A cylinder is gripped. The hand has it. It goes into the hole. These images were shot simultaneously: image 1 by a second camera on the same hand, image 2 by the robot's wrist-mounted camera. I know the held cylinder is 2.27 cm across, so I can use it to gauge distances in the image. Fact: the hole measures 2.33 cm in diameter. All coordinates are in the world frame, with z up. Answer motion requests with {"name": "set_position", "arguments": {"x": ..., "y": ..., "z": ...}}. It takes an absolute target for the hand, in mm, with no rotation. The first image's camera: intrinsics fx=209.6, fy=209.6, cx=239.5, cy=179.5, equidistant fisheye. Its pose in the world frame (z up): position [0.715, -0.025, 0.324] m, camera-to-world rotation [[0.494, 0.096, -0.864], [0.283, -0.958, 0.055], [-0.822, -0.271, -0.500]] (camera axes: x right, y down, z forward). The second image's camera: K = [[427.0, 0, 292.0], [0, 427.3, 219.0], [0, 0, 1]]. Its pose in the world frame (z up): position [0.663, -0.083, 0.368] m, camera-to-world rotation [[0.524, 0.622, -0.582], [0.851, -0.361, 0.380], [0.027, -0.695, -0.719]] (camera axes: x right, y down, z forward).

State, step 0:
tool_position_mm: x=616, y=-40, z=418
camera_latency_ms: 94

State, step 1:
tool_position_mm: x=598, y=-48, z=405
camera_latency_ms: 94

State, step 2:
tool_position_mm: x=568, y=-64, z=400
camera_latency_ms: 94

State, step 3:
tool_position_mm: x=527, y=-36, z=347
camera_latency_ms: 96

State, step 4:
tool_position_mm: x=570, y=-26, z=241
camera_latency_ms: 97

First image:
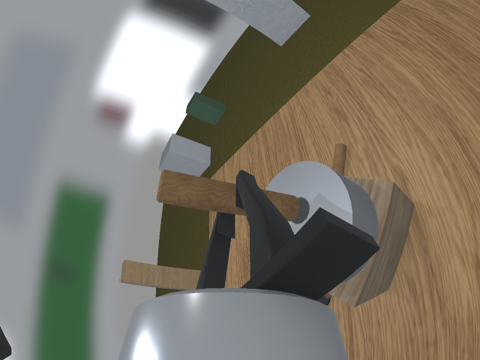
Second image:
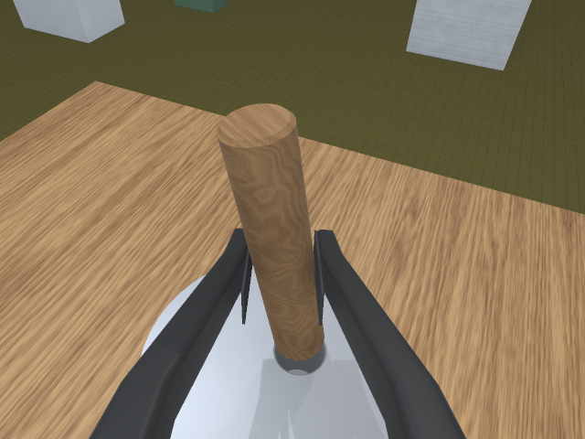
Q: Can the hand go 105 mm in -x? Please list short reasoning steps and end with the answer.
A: Now at x=570, y=-26, z=241
Move by x=-105, y=0, z=0
x: 570 - 105 = 465
y: -26 + 0 = -26
z: 241 + 0 = 241
=> {"name": "set_position", "arguments": {"x": 465, "y": -26, "z": 241}}
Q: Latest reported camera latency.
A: 97 ms
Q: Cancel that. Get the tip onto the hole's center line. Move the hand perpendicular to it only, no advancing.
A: {"name": "set_position", "arguments": {"x": 571, "y": -26, "z": 241}}
